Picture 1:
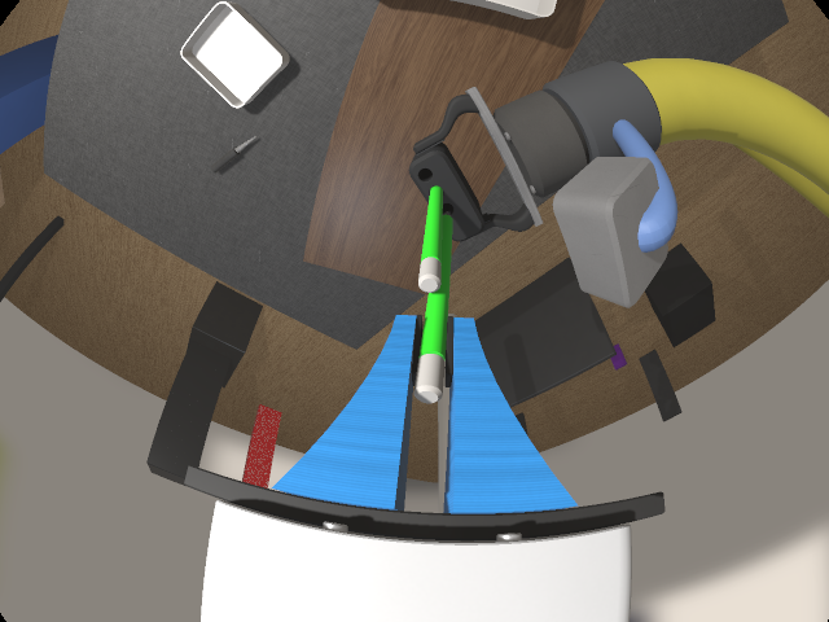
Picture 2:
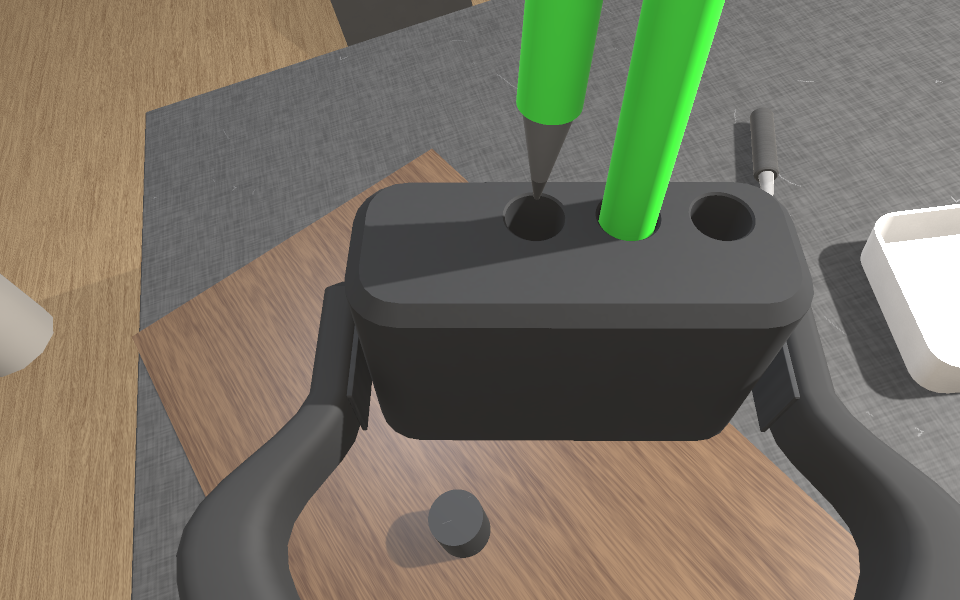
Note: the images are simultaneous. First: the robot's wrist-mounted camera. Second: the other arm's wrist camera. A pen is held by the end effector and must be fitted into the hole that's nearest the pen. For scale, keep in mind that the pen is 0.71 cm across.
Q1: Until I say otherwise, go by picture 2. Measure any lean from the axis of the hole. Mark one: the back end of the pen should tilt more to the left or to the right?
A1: left
